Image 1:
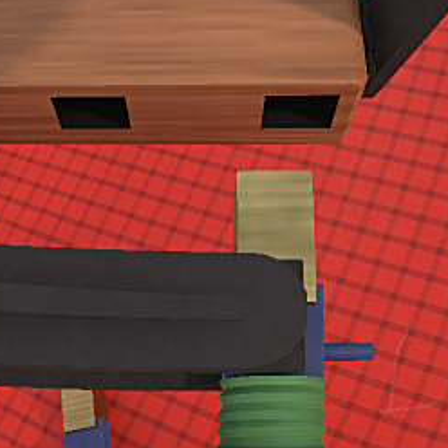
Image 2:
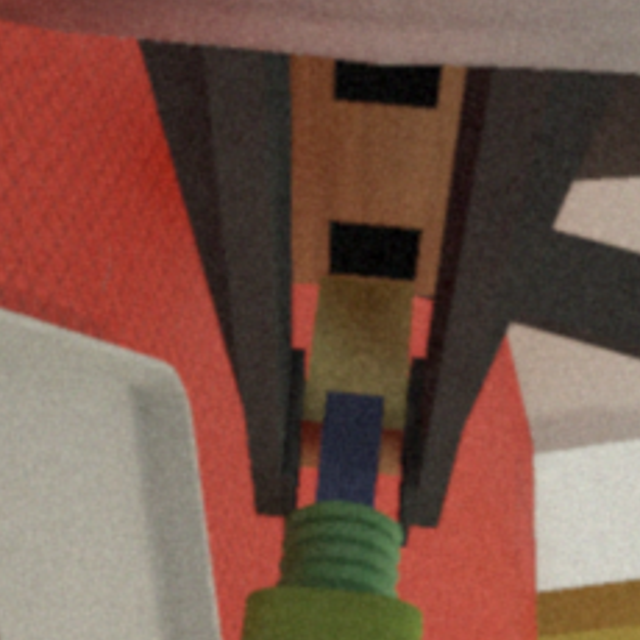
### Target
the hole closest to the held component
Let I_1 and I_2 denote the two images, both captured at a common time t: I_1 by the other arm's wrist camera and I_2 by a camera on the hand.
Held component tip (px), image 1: [271, 183]
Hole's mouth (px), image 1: [299, 112]
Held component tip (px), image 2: [365, 305]
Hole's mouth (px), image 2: [373, 252]
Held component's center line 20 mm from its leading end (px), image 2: [349, 460]
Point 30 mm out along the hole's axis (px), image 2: [352, 469]
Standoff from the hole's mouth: 11.2 mm
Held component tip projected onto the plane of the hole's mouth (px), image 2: [373, 228]
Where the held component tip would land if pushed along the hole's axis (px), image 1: [268, 113]
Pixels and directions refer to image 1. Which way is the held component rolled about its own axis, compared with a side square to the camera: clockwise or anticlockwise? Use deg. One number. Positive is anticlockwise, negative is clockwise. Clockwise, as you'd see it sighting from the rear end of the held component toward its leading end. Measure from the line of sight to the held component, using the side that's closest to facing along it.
-5
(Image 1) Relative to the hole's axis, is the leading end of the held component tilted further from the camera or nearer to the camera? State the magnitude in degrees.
0°
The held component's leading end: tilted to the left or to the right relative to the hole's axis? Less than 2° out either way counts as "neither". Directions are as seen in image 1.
neither
